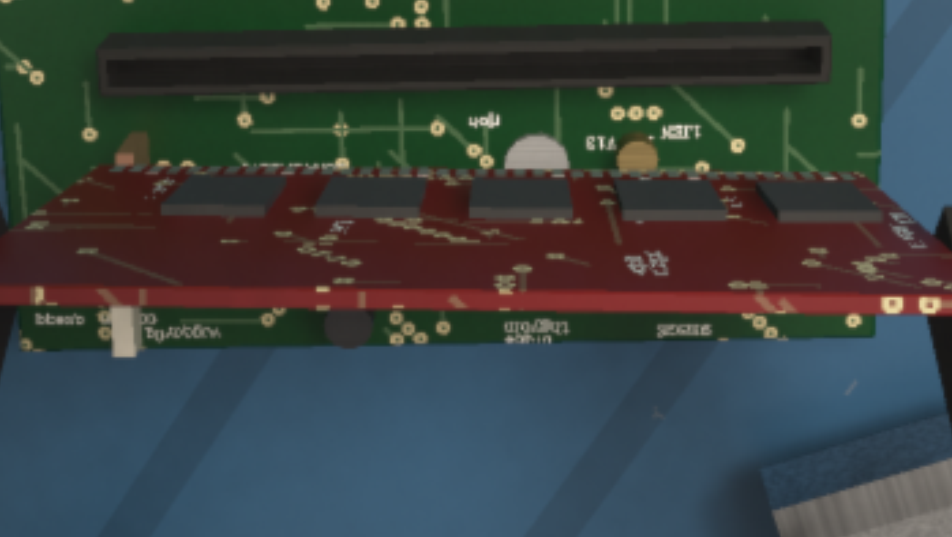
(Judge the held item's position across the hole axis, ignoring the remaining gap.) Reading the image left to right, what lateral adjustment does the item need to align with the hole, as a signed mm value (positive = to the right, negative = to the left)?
-2 mm
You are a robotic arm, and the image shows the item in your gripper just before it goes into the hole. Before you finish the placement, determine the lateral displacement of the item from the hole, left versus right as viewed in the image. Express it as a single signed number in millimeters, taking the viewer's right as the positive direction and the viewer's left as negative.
+2 mm
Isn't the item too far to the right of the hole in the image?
Yes
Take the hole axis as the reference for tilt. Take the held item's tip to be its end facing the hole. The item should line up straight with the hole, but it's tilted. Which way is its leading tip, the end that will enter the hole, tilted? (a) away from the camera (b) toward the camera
a
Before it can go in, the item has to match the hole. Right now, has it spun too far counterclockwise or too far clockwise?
clockwise
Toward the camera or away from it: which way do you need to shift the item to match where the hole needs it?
Toward
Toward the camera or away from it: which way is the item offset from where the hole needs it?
Away
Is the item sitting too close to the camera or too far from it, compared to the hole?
Too far
